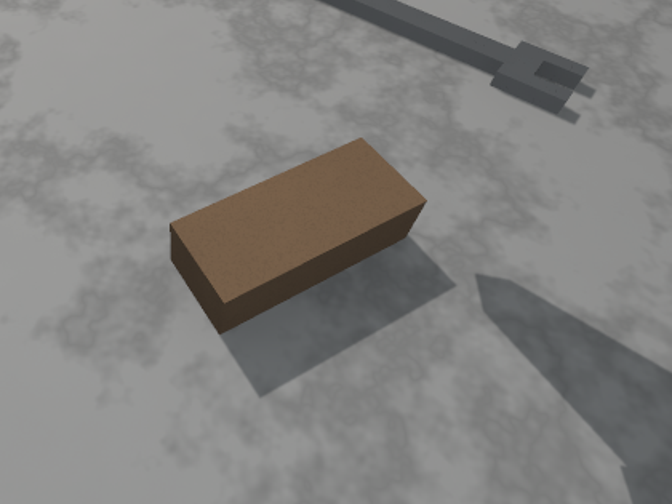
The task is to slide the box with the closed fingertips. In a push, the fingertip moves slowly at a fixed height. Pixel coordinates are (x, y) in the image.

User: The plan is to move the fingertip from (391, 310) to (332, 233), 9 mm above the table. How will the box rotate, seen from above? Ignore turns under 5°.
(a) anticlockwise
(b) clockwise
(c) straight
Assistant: a
